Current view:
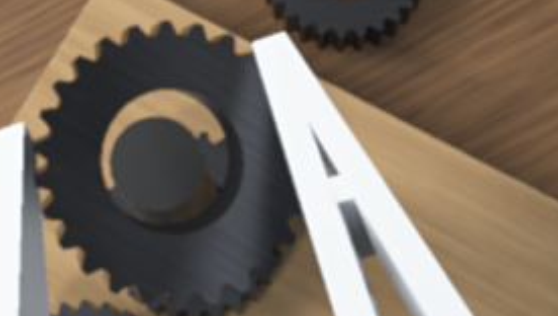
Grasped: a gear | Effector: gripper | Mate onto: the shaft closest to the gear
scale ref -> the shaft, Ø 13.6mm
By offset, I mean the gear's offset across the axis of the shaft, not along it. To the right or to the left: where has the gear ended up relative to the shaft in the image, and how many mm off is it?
To the right, 2.5 mm

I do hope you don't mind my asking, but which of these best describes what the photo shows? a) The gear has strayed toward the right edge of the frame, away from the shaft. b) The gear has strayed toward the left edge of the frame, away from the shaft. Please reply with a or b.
a

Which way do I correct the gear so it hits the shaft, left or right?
left

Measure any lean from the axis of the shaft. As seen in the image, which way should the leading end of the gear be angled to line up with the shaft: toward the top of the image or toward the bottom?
bottom

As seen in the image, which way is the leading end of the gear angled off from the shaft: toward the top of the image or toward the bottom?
top

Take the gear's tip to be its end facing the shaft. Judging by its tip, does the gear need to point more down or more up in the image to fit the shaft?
down

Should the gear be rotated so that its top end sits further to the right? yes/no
no

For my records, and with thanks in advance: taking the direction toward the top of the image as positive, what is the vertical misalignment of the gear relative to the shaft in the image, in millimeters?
-2.6 mm

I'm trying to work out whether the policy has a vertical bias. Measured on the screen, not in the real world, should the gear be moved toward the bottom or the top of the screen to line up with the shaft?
Top
